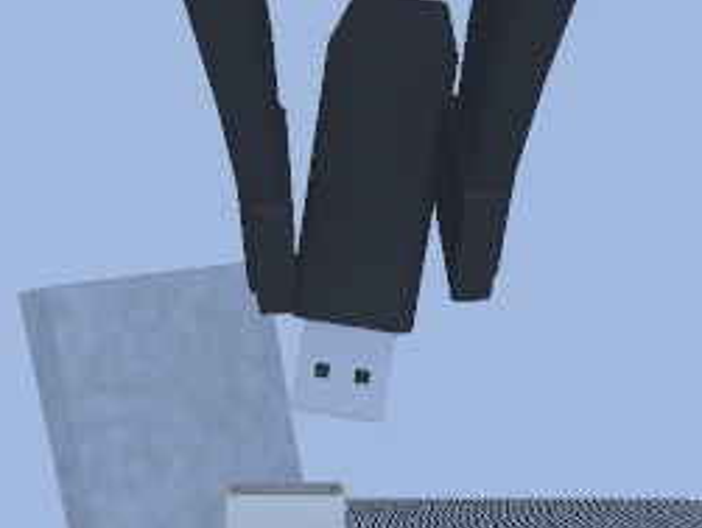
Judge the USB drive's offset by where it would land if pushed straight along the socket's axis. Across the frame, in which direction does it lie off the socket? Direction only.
right
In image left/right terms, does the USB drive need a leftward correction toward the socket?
Yes
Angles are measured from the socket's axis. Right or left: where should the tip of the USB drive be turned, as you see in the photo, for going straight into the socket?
right
